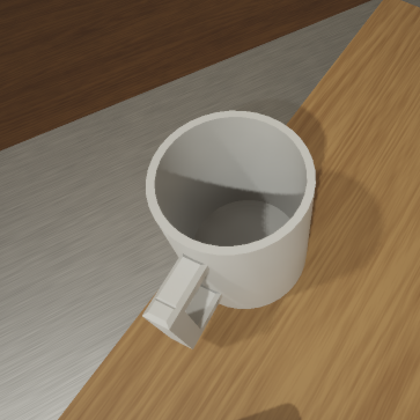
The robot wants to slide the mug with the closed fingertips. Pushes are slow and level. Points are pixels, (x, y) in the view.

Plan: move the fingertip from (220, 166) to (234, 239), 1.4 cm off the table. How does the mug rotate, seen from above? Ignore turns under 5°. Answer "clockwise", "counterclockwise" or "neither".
neither
